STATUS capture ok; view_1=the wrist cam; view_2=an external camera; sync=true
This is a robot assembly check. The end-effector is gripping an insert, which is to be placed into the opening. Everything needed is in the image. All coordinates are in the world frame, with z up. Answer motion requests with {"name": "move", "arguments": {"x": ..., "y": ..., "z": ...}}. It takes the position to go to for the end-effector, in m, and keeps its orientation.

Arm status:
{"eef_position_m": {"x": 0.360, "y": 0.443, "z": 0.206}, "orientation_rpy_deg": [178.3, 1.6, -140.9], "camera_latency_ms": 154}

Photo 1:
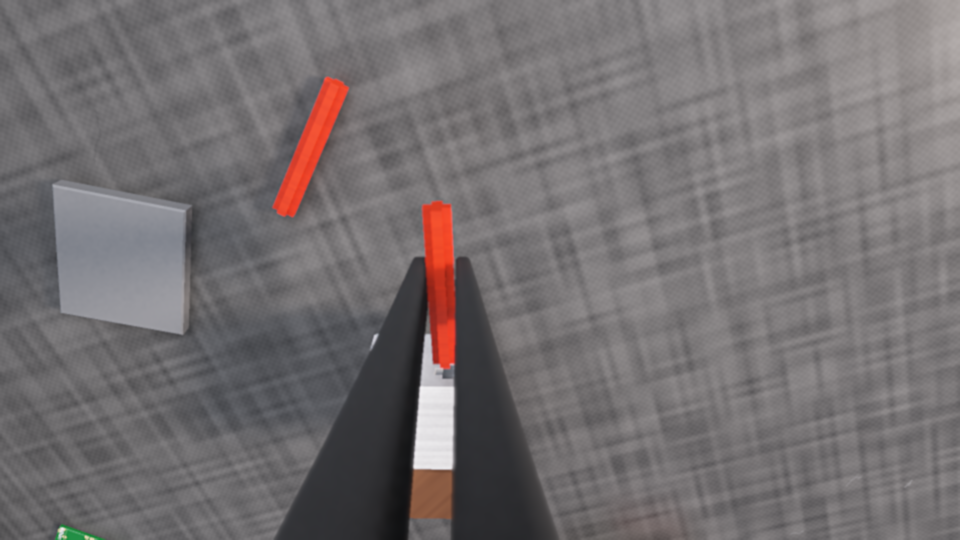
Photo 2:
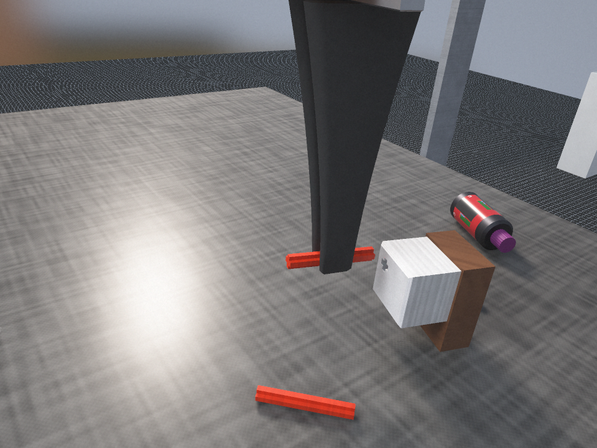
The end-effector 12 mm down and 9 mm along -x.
{"name": "move", "arguments": {"x": 0.351, "y": 0.443, "z": 0.194}}
